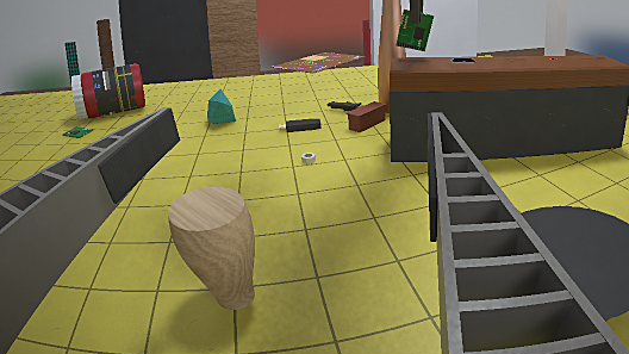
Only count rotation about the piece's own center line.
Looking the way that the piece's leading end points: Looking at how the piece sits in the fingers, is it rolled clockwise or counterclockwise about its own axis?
Counterclockwise
